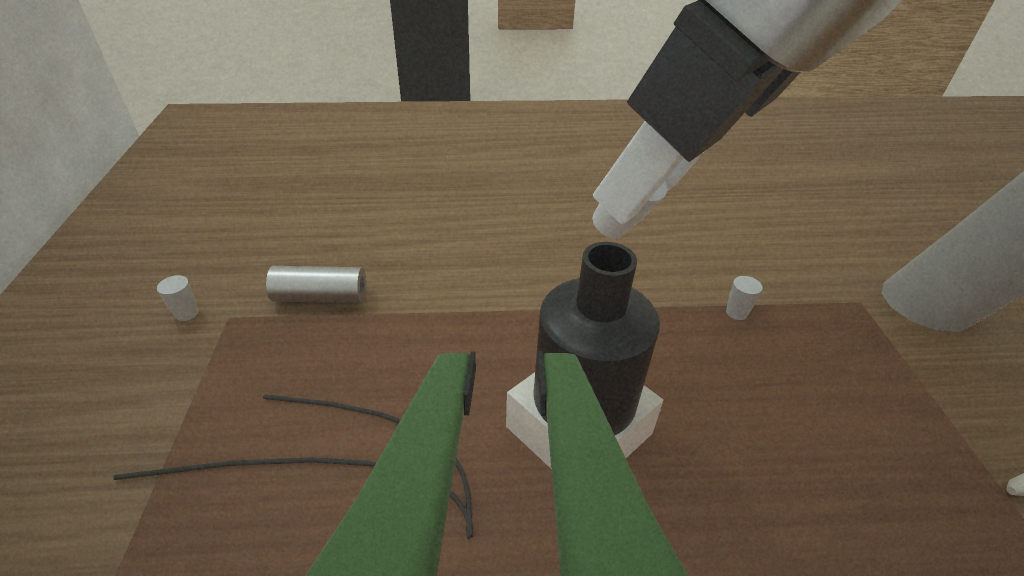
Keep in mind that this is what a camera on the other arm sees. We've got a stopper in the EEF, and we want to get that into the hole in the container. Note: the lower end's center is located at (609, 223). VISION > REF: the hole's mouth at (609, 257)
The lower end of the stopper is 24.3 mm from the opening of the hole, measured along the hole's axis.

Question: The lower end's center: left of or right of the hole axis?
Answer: left
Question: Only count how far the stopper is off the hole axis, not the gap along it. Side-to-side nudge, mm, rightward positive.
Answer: 3.0 mm
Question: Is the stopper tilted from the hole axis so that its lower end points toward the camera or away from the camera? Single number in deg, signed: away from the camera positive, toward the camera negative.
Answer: 13
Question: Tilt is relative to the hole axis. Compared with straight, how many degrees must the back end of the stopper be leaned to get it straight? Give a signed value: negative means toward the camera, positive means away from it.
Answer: +13°
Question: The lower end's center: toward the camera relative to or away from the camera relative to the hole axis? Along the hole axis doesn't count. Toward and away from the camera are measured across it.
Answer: toward
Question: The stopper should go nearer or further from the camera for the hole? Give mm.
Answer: Further, 6.3 mm.
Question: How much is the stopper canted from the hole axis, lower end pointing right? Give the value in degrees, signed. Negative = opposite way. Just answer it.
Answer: -21
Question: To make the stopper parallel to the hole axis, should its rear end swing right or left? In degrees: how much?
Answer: left, 21°
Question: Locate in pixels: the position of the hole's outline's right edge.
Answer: (631, 261)
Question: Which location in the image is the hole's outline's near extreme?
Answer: (607, 271)
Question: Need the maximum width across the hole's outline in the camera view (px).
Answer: 44 px
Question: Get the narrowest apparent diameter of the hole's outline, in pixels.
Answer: 26 px
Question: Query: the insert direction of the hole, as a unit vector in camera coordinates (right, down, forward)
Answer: [-0.02, 0.74, 0.67]
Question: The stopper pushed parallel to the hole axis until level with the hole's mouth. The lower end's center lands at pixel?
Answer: (602, 264)
